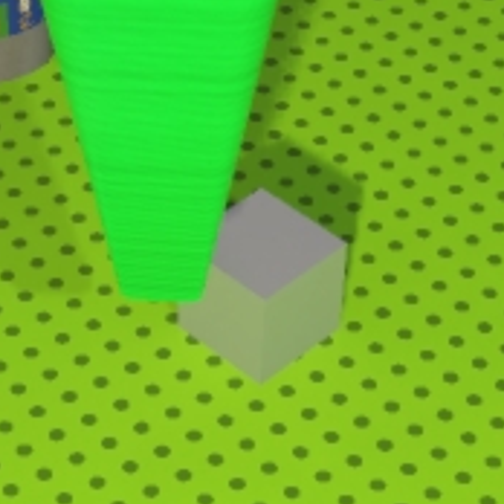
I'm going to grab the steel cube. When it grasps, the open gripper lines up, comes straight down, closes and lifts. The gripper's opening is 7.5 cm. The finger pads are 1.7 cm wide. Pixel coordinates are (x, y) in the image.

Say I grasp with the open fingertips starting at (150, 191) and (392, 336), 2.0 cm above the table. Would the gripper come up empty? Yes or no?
No
